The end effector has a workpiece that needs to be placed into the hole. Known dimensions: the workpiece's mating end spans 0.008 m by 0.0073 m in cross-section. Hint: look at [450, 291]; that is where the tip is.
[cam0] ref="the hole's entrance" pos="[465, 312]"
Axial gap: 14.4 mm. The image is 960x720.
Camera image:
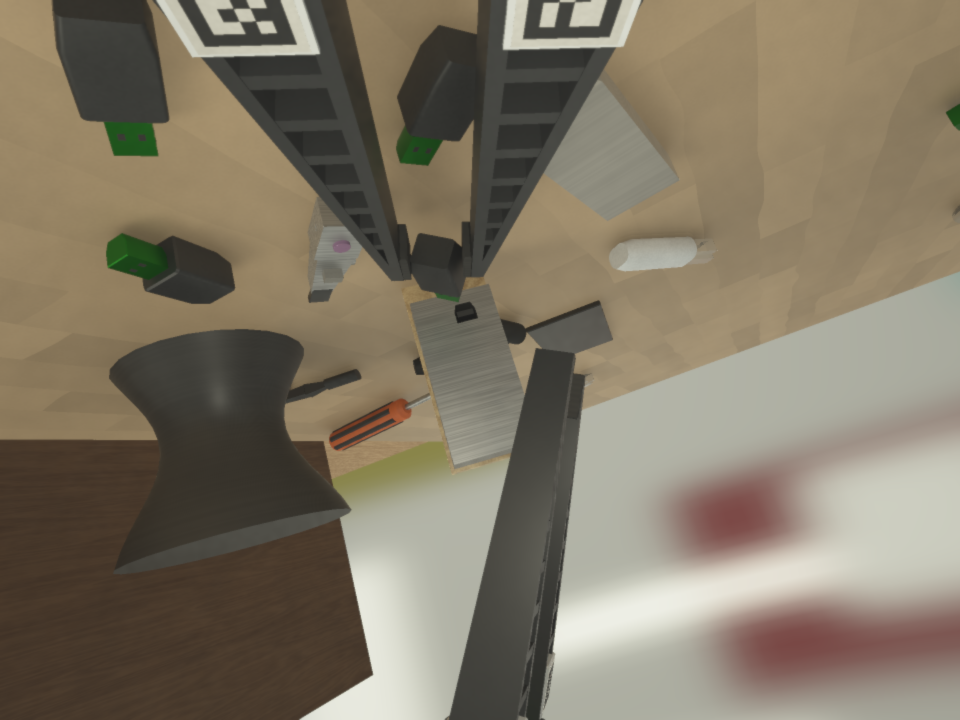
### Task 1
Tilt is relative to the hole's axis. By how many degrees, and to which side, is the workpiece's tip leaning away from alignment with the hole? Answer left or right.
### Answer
9 degrees, right
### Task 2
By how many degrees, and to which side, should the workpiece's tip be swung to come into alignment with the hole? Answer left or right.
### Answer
9 degrees, left
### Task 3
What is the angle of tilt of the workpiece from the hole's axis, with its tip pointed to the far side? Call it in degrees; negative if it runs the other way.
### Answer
3
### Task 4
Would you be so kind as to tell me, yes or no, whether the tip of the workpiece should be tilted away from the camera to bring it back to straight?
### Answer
No
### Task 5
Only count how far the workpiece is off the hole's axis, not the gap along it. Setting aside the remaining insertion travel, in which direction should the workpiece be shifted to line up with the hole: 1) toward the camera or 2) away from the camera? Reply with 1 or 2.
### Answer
1
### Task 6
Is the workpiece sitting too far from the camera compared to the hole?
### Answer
Yes
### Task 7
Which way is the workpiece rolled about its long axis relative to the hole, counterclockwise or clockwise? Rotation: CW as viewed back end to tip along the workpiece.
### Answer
clockwise
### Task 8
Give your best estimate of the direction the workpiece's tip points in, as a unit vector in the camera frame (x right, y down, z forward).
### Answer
[0.12, 0.25, 0.96]
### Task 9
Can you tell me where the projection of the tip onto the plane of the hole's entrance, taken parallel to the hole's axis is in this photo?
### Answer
[451, 306]
